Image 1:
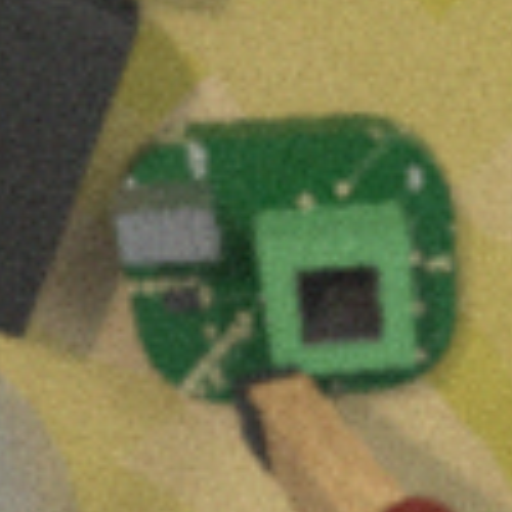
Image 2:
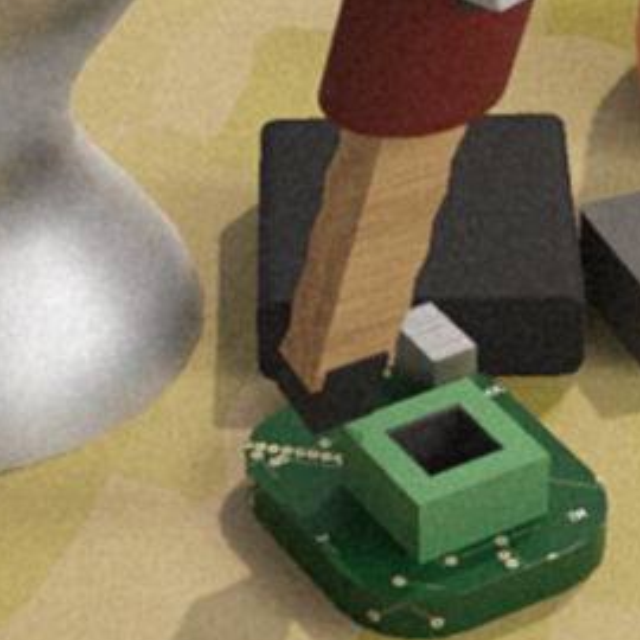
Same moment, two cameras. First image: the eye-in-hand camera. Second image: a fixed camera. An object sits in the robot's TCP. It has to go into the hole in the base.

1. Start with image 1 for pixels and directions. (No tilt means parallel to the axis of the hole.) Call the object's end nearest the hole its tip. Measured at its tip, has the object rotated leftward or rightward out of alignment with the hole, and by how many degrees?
Leftward, 15.2°

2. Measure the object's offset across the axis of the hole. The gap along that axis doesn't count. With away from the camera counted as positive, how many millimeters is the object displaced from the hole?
10.3 mm

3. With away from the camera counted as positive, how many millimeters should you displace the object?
-10.3 mm

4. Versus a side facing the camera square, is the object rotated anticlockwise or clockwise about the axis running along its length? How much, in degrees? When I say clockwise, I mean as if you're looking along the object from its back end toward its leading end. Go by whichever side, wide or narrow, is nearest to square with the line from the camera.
24.3° clockwise

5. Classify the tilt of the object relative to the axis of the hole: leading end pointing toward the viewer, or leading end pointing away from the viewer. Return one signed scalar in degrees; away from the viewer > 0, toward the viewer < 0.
5.0

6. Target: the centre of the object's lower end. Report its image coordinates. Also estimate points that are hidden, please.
[266, 399]

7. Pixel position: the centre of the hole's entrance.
[340, 306]

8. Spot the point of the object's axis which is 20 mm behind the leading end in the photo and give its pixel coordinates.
[318, 466]

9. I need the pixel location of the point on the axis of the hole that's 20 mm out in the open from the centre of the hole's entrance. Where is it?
[355, 386]

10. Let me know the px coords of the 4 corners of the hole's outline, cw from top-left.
[296, 272], [376, 266], [381, 338], [304, 344]

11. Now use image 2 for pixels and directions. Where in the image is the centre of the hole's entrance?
[444, 439]

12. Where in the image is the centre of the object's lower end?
[323, 402]

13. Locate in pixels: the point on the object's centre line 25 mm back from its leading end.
[365, 256]

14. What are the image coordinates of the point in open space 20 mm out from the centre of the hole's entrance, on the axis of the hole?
[444, 302]

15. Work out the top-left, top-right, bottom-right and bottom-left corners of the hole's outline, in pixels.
[388, 431], [457, 405], [500, 447], [431, 474]

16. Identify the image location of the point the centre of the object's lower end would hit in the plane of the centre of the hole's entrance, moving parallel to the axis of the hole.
[324, 422]

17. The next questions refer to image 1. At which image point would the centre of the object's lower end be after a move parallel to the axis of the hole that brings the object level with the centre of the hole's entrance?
[265, 387]

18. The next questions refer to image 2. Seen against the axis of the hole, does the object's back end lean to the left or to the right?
Right

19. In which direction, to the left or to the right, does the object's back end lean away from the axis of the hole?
Right

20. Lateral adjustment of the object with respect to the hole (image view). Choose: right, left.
Right

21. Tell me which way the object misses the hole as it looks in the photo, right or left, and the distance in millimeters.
Left, 14.3 millimeters
